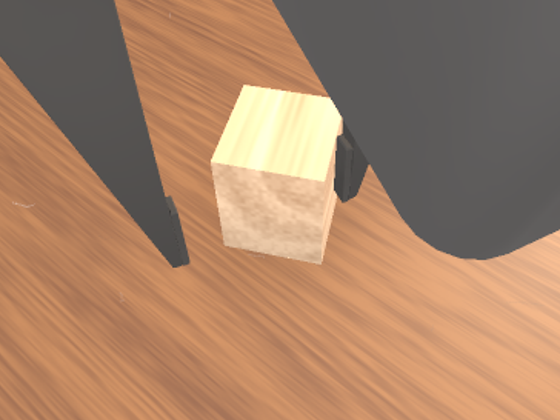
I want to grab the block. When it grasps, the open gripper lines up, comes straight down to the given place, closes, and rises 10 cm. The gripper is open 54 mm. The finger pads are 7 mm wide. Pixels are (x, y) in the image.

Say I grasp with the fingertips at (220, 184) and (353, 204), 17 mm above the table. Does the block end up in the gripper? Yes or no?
Yes
